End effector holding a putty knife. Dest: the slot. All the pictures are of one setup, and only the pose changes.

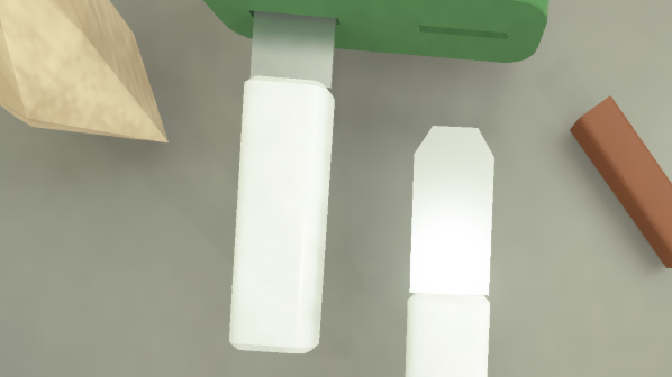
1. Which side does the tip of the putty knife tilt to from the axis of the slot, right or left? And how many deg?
left, 2°
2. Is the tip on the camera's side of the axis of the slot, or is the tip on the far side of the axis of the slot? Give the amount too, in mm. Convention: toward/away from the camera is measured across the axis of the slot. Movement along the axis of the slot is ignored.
camera's side, 2.3 mm
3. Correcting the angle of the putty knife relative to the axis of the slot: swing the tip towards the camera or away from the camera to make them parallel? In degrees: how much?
away, 2°
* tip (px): (455, 127)
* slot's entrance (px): (463, 32)
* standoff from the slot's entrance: 27.2 mm

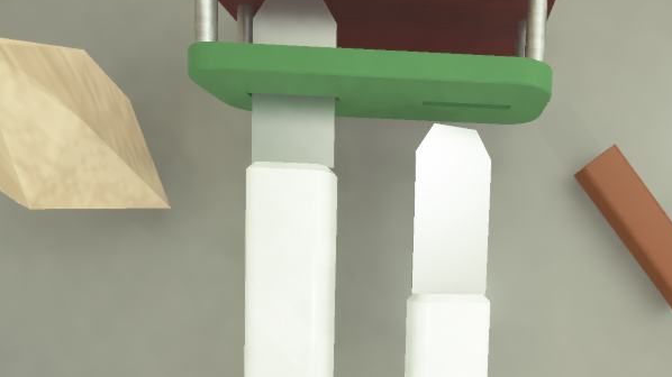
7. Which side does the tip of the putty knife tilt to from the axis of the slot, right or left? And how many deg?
0°
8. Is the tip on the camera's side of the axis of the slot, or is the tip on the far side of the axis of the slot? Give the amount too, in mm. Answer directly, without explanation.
far side, 0.3 mm
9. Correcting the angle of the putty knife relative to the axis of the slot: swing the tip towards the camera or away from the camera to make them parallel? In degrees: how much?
0°
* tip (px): (455, 127)
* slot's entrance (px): (466, 105)
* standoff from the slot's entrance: 5.9 mm
